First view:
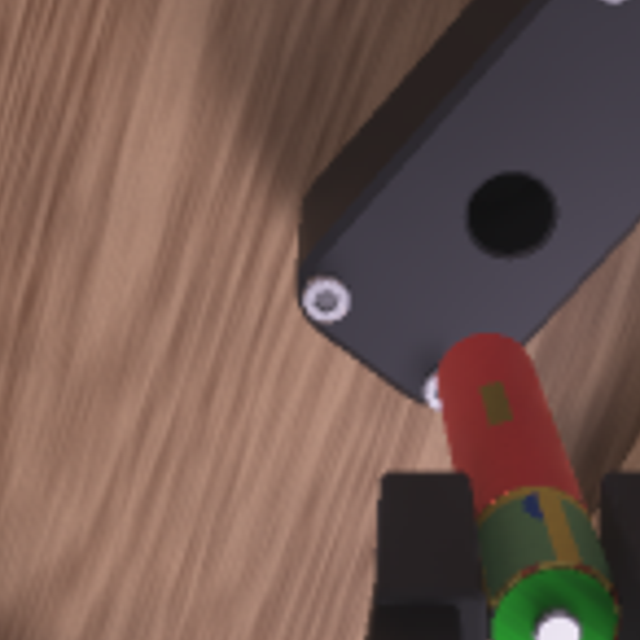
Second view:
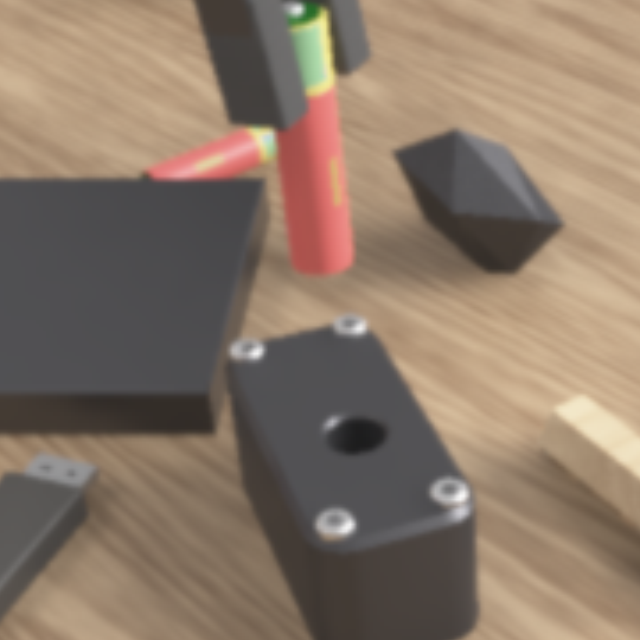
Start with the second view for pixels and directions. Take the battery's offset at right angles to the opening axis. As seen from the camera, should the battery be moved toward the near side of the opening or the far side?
far
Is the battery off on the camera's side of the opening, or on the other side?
the camera's side
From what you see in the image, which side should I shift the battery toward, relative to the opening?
The right
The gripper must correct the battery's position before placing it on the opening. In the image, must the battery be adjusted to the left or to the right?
To the right
